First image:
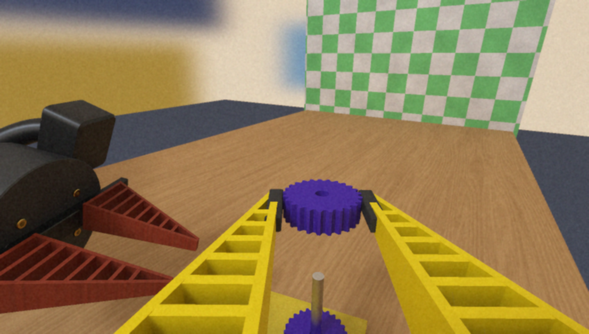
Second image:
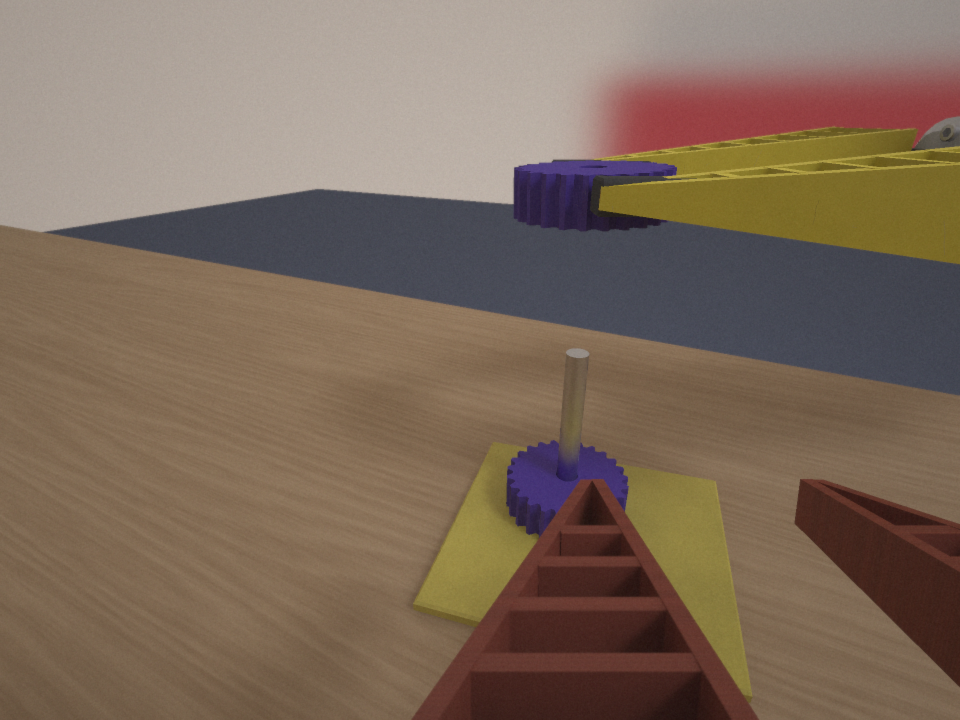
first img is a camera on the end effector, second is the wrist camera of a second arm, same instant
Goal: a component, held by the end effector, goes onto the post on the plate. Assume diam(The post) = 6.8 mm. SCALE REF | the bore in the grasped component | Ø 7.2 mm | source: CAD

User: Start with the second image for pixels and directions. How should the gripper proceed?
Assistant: It's lined up and straight, so slide it straight on.
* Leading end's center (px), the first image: (321, 214)
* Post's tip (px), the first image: (318, 276)
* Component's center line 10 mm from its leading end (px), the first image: (321, 197)
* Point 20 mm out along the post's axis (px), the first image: (319, 246)
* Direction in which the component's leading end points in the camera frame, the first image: [-0.01, 0.95, 0.33]
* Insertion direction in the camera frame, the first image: [-0.01, 0.94, 0.35]
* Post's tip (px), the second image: (577, 353)
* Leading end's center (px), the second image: (589, 215)
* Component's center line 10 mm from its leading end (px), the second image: (592, 175)
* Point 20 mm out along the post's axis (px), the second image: (583, 288)
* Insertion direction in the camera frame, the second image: [0.00, 0.90, 0.43]
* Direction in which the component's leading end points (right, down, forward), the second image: [0.02, 0.90, 0.43]
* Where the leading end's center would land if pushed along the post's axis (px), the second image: (577, 353)
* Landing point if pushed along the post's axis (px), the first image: (318, 275)
